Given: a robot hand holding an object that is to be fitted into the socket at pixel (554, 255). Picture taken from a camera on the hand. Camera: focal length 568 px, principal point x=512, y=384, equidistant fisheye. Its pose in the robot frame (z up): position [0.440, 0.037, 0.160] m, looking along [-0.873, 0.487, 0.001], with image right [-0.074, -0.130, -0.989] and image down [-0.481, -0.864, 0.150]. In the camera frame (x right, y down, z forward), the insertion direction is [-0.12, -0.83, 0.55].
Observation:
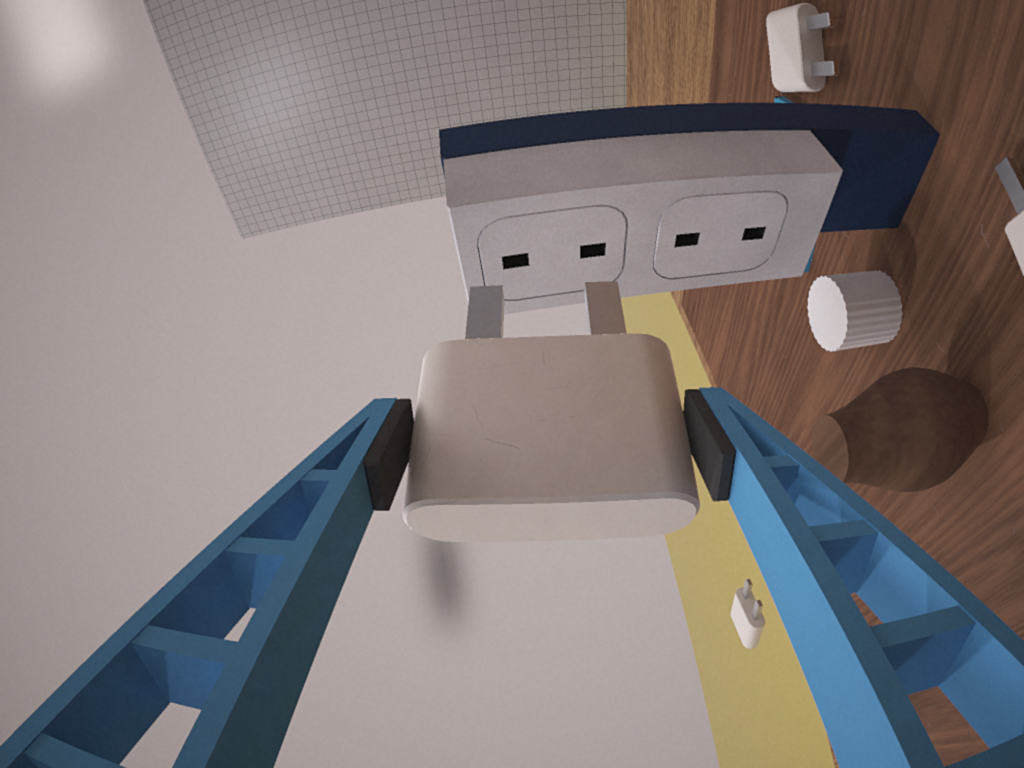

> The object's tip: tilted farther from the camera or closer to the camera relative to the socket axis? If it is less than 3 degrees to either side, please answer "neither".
farther

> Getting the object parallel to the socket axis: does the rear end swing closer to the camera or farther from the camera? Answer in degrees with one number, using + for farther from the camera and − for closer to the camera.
7

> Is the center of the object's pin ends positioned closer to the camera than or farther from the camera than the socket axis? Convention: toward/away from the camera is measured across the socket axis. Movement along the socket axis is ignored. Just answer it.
closer

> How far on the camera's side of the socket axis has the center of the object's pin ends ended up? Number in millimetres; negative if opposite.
31.2

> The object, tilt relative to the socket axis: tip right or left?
right

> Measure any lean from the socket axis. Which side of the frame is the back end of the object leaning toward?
Left

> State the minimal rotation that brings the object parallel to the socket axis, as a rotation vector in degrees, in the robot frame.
[7, 1, -6]

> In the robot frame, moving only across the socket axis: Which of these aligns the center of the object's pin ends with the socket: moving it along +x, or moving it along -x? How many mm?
-x, 30.3 mm

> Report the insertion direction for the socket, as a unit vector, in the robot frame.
[-0.07, 1.00, 0.00]

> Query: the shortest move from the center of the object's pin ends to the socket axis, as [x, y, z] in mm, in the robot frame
[-30.3, -2.2, -8.2]
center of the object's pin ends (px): x=544, y=289
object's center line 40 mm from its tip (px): x=550, y=470
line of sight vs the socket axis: 45 degrees
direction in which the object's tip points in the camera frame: [0.01, -0.78, 0.63]
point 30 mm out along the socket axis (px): x=575, y=339
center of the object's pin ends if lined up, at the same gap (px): x=582, y=371
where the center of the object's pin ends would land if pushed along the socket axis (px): x=517, y=172
